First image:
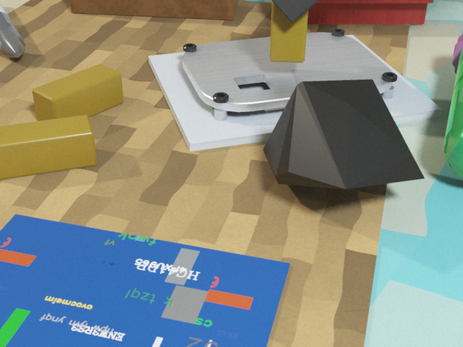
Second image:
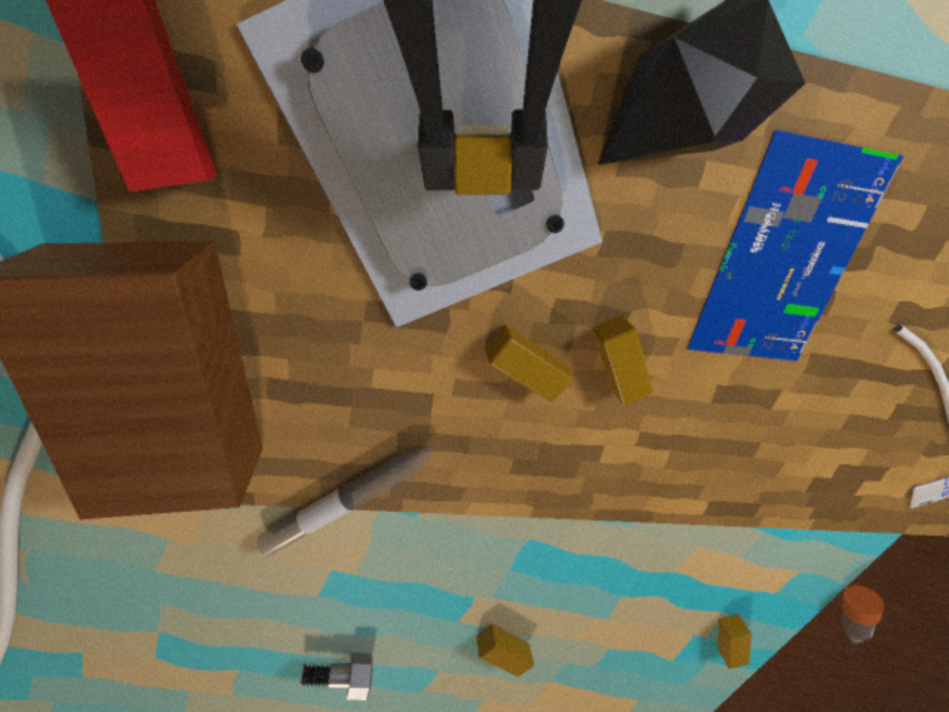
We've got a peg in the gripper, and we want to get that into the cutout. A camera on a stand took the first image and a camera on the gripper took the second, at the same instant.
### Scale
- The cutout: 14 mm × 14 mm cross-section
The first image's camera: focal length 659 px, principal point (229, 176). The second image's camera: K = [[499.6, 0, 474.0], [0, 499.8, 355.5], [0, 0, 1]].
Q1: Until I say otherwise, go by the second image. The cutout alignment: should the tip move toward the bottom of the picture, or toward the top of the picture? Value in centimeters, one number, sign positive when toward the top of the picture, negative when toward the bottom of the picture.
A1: -1.23
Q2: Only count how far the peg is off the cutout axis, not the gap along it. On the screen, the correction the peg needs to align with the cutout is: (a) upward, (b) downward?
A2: (b) downward
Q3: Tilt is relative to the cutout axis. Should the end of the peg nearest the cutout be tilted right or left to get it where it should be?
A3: left
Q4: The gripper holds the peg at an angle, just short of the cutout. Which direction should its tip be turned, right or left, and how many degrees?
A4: Left, 8 degrees
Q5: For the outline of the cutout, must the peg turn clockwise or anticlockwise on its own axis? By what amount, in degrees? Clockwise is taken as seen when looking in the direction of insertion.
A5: 21 degrees anticlockwise
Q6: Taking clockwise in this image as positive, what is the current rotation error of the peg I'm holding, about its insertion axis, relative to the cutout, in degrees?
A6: +21°
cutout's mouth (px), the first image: (254, 82)
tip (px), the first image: (286, 58)
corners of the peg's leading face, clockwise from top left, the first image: (271, 53), (302, 54), (302, 62), (271, 61)
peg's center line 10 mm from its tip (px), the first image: (288, 33)
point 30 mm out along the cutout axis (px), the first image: (256, 8)
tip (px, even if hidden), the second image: (482, 150)
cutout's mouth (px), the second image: (508, 188)
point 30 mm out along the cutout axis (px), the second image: (529, 208)
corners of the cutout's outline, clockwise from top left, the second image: (481, 176), (522, 158), (535, 200), (496, 217)
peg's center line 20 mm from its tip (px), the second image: (482, 159)
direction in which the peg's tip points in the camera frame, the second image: [0.01, -0.47, 0.88]
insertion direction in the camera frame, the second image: [-0.12, -0.47, 0.88]
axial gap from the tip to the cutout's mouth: 0.70 cm
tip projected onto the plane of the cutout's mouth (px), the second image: (479, 148)
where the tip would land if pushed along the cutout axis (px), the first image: (285, 74)
